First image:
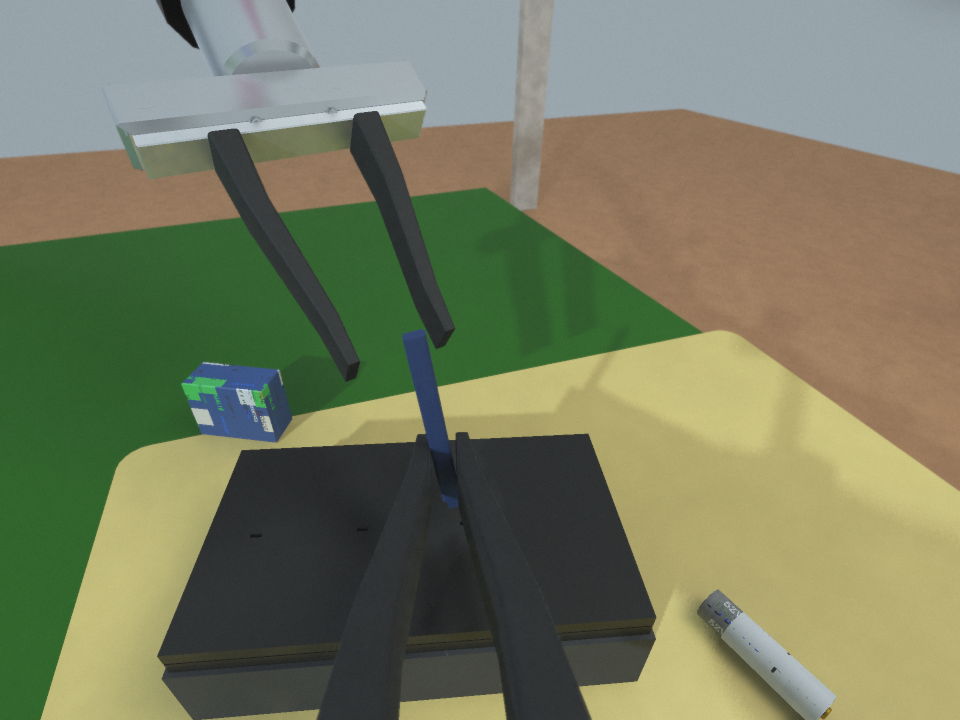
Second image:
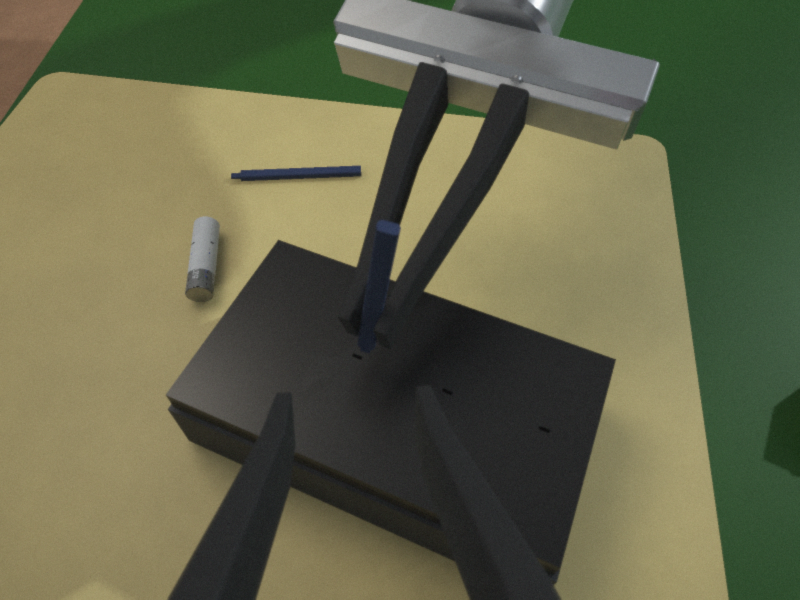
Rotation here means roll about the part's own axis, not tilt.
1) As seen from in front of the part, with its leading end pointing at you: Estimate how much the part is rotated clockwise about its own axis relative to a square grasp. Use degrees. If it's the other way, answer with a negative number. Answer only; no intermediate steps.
10
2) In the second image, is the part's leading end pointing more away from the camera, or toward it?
Away
